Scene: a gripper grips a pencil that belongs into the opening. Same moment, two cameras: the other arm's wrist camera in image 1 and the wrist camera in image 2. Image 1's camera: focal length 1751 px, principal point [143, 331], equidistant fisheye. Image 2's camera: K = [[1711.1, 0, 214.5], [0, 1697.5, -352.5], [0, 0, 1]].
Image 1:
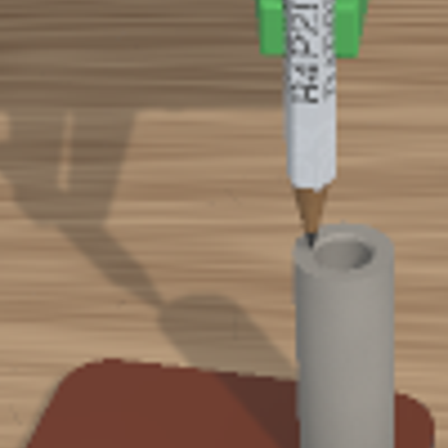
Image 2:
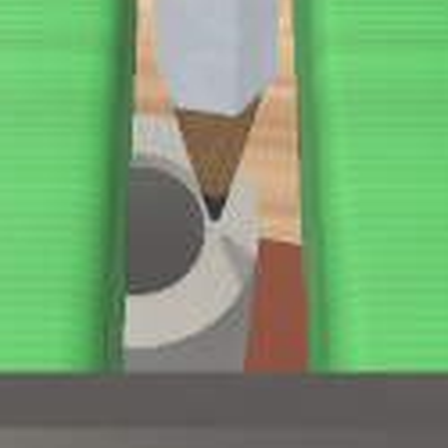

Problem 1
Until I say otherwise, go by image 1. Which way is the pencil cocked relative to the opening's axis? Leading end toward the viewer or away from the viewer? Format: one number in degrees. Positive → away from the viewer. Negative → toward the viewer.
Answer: 10
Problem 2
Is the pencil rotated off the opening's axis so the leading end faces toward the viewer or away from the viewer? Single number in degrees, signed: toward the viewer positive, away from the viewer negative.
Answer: -10
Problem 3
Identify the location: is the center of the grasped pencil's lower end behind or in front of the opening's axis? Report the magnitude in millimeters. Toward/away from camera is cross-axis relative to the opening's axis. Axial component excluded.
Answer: 0 mm
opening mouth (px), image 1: [343, 251]
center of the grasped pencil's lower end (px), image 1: [311, 246]
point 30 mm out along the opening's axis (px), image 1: [340, 115]
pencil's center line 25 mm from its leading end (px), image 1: [310, 148]
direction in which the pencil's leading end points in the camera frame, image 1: [0.07, 0.67, 0.74]
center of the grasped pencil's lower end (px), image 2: [215, 216]
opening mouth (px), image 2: [138, 225]
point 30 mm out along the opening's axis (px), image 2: [137, 41]
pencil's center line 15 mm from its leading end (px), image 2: [215, 100]
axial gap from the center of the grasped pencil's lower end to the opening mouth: 1 mm
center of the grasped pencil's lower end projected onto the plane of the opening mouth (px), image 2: [214, 223]
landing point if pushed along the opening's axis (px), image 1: [311, 252]
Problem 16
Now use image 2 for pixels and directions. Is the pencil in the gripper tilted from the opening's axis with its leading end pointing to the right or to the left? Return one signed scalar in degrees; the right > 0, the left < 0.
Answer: 2
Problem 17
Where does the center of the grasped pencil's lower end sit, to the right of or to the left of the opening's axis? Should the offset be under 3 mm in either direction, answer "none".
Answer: right
